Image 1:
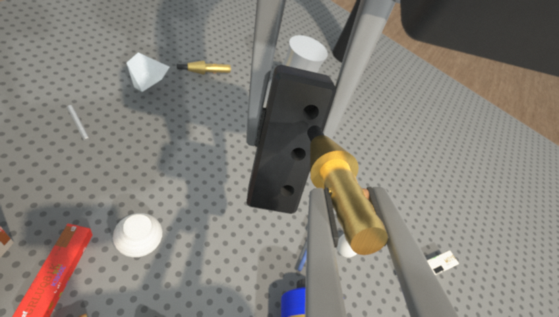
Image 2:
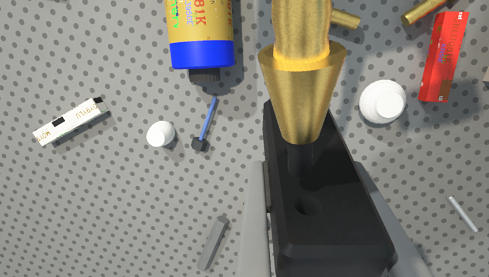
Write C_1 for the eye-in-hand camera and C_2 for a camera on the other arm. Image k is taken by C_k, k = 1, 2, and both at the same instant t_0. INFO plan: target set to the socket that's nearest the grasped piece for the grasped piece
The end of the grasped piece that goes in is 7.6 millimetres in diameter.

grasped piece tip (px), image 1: (314, 131)
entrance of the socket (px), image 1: (310, 112)
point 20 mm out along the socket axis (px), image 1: (315, 128)
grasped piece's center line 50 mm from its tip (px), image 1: (343, 189)
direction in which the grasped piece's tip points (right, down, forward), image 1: [-0.13, -0.51, 0.85]
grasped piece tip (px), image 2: (299, 169)
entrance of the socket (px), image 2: (307, 204)
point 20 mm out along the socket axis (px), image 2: (317, 157)
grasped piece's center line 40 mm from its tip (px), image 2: (300, 44)
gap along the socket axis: 9 mm
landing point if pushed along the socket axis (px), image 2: (296, 189)
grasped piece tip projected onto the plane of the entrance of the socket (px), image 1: (312, 124)

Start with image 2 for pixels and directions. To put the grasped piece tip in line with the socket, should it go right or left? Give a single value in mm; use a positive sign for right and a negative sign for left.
4

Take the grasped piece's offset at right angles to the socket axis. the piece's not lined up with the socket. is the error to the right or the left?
to the left

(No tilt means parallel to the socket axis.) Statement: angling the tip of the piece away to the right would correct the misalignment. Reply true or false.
false

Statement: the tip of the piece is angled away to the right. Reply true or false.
true

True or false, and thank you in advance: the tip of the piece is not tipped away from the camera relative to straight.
False

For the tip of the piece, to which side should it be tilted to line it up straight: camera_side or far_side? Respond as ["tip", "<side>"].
["tip", "camera_side"]

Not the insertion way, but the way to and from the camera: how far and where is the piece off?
5 mm too far from the camera

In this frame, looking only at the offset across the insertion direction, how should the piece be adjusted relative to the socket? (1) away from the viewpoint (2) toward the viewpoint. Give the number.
2

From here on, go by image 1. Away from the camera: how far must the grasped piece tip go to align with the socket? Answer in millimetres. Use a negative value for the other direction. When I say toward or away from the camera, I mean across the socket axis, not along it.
-7

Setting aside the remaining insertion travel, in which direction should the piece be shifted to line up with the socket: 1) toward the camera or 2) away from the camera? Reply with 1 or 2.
1
